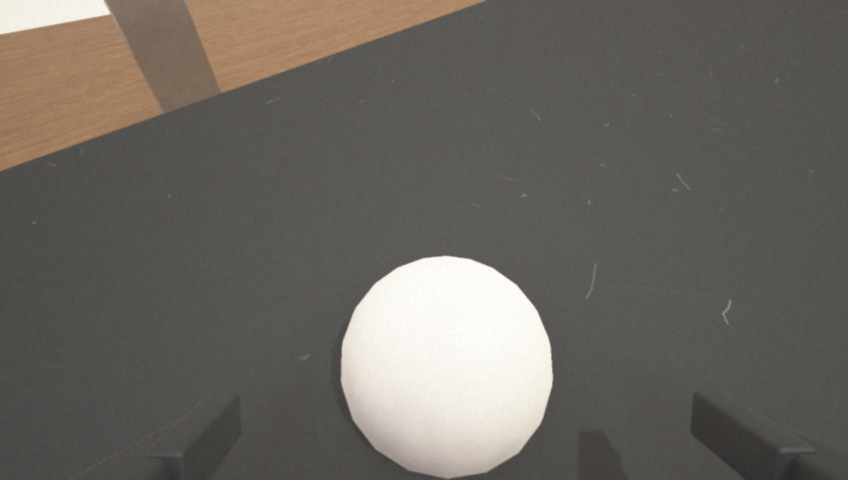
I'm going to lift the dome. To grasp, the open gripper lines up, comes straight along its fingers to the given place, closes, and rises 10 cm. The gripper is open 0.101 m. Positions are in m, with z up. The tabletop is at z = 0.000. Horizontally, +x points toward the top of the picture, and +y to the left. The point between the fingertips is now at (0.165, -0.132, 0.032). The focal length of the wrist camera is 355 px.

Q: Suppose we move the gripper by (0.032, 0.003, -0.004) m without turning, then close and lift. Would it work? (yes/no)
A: no
